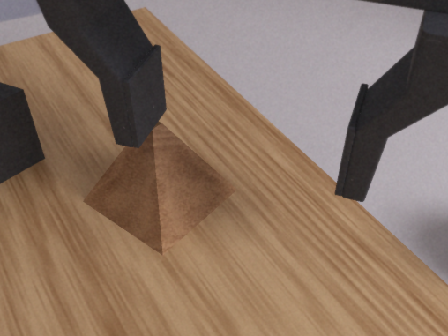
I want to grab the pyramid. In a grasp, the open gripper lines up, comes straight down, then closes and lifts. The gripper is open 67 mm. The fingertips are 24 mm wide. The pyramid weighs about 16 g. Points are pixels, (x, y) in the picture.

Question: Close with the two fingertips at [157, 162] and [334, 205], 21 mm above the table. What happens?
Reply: A finger hits the pyramid on the way in.
